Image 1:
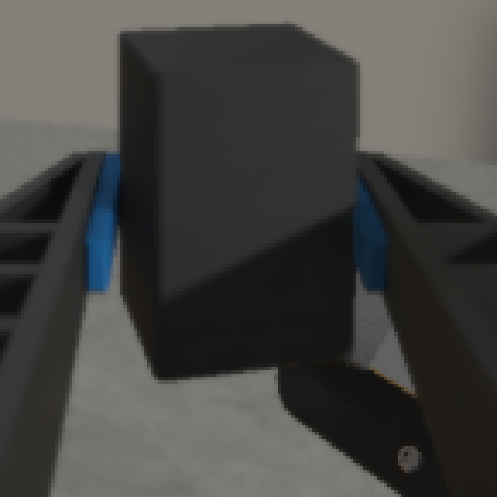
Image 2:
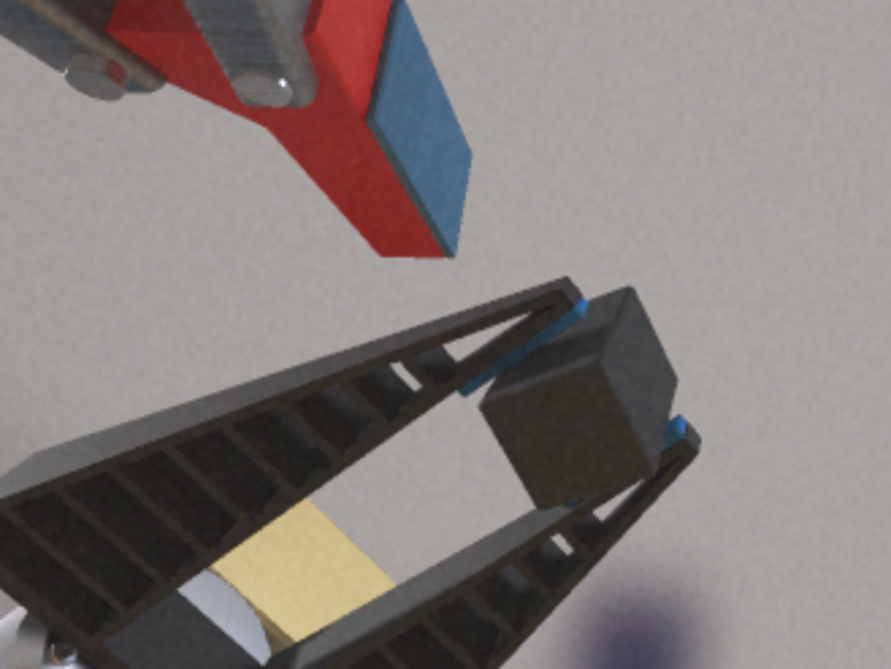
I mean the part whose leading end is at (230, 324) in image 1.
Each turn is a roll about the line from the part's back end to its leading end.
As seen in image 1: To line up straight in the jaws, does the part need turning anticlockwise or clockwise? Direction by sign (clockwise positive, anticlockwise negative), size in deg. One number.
+14
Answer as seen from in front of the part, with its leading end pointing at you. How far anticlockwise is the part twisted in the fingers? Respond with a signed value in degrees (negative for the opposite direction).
-14
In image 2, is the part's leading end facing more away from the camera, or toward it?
Toward
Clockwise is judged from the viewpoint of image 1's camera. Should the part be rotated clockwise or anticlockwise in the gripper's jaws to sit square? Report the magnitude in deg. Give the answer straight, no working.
Clockwise, 14 deg
